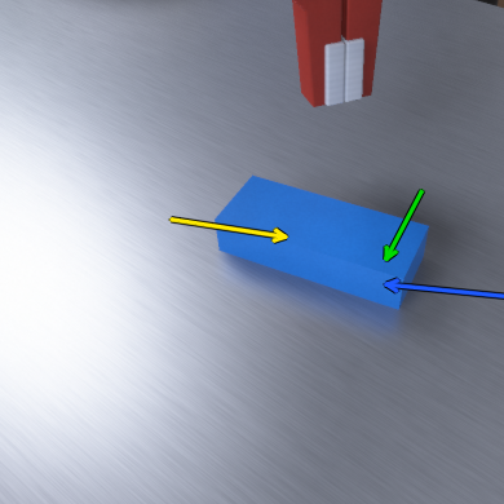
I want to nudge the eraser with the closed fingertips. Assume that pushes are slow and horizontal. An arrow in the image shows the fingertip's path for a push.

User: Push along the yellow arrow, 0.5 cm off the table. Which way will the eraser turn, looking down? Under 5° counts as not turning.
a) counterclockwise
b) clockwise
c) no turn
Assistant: c
